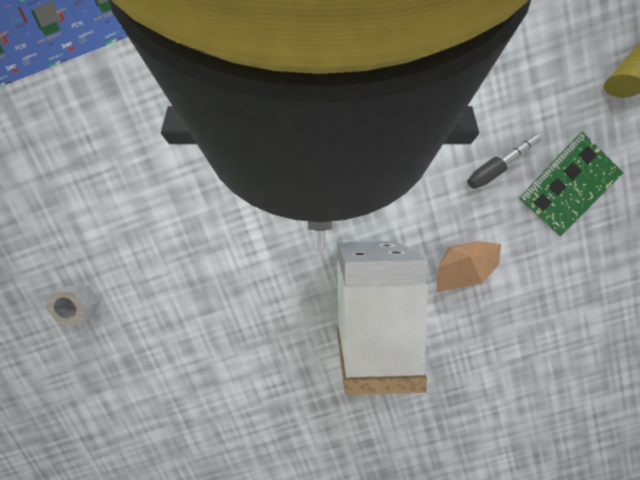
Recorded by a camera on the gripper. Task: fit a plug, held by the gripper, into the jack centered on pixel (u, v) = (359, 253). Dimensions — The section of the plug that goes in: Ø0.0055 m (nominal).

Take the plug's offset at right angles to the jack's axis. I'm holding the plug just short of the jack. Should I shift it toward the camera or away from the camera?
I should shift it away from the camera.
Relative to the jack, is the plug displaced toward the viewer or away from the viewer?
Toward the viewer
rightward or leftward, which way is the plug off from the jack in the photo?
leftward
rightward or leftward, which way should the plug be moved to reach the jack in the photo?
rightward
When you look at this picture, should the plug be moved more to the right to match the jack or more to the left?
right
